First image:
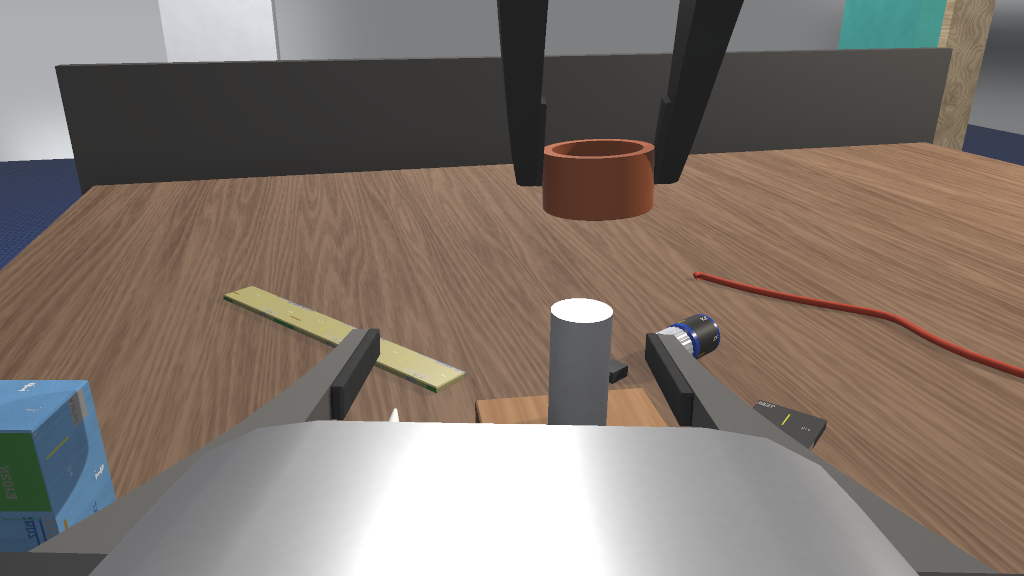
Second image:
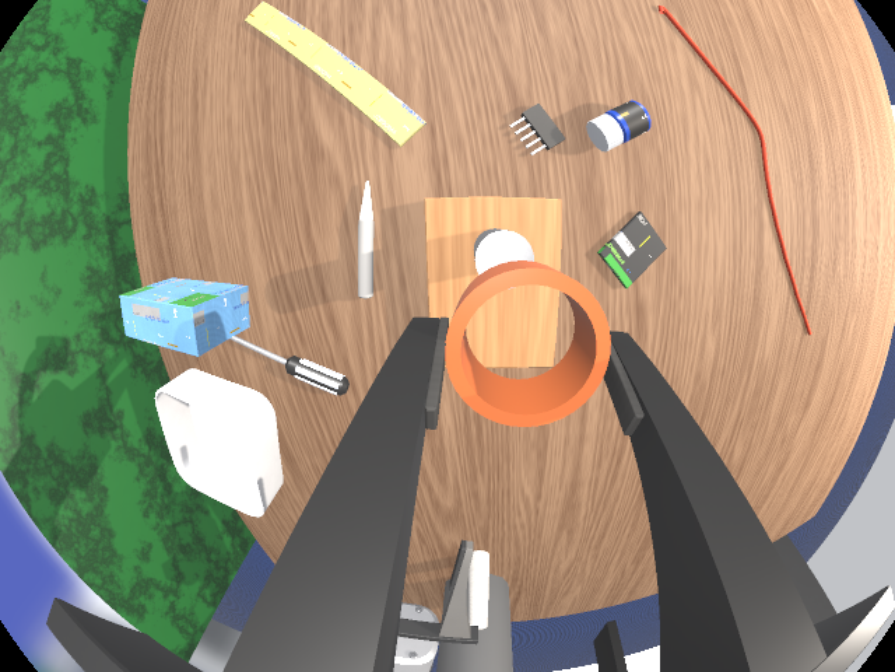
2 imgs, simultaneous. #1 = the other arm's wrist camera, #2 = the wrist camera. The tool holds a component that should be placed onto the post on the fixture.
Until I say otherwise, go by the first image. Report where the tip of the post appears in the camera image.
(581, 310)
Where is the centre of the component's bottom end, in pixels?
(597, 206)
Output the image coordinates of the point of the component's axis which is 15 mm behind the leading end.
(597, 162)
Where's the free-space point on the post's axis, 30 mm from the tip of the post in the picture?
(585, 234)
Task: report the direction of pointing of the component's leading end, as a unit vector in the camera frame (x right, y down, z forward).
[0.05, 0.94, 0.34]
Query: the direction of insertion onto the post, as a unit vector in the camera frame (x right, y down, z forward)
[0.00, 0.93, 0.37]
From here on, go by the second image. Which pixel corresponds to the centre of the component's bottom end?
(521, 328)
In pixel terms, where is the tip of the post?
(504, 260)
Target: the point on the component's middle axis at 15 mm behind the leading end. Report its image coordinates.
(527, 347)
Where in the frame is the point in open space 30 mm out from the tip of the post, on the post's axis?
(515, 271)
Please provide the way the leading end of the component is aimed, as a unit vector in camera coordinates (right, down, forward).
[0.11, -0.30, 0.95]
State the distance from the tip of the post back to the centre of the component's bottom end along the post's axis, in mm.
44.1 mm
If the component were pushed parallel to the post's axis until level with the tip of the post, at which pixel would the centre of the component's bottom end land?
(505, 294)
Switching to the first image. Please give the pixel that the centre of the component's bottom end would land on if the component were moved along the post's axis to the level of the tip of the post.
(591, 324)
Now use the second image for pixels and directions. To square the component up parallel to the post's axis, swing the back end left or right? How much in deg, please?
right, 3°
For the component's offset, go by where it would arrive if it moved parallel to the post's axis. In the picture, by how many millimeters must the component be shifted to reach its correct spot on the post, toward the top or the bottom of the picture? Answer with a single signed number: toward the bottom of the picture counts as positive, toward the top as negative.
-13.7 mm
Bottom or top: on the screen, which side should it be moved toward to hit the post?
top
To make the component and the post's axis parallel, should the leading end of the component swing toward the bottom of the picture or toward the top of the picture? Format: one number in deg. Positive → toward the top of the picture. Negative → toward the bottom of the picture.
2
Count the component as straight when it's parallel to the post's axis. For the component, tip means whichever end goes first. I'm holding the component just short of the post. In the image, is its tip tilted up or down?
Down
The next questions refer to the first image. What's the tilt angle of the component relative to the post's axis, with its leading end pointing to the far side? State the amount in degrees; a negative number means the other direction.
-1
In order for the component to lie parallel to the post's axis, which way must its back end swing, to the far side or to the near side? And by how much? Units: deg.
near side, 1°
